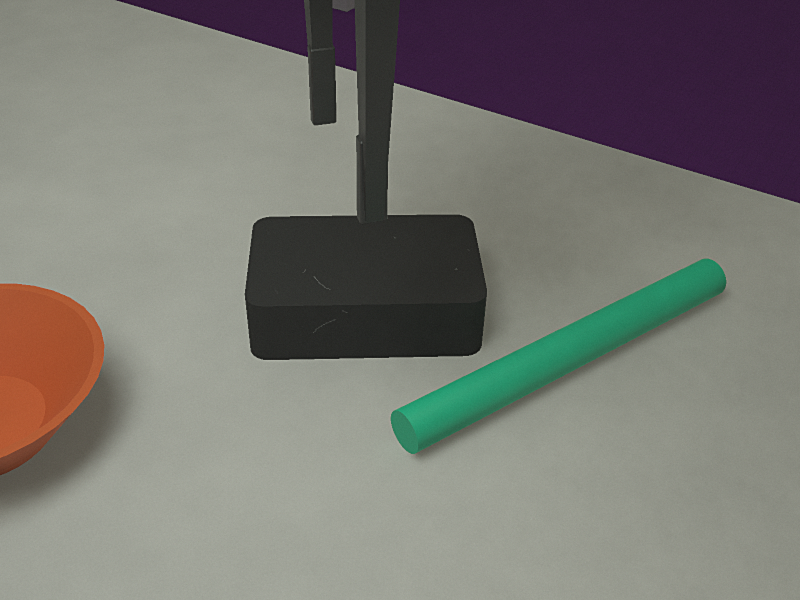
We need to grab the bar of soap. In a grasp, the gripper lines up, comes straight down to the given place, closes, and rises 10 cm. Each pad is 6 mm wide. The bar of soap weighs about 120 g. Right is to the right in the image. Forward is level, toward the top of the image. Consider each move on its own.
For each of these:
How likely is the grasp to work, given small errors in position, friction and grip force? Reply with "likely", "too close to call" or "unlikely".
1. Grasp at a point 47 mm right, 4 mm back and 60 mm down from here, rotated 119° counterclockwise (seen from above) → unlikely
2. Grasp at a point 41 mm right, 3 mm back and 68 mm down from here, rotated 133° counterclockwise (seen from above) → unlikely
